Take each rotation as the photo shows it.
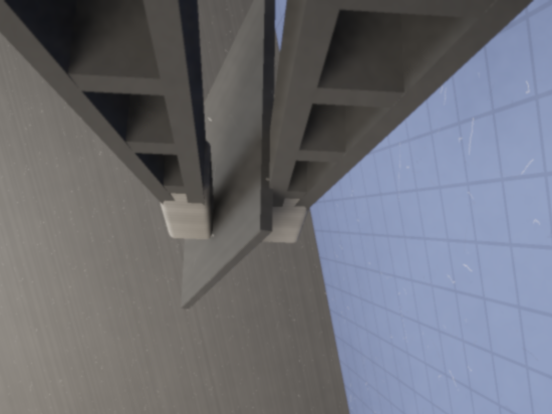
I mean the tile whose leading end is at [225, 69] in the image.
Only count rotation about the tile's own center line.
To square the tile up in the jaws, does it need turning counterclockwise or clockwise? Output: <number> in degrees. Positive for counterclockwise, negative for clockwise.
18
